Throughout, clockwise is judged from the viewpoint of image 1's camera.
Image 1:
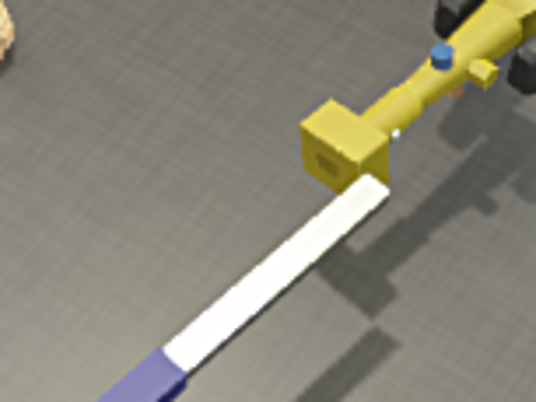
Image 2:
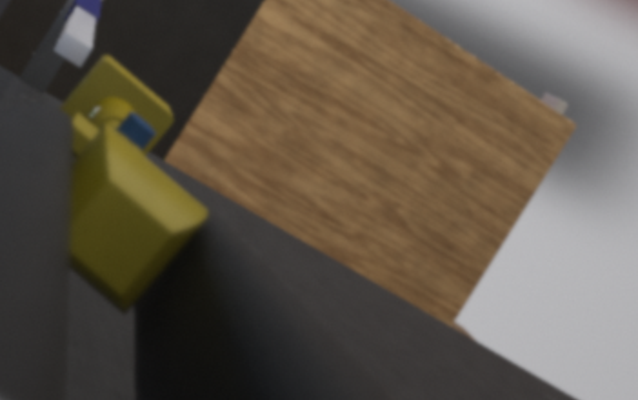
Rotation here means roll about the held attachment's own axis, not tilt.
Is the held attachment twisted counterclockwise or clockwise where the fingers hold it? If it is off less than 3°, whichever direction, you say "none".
Counterclockwise
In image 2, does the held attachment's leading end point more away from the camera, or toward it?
Away
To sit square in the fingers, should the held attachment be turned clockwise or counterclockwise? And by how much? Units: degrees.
Clockwise, 8°
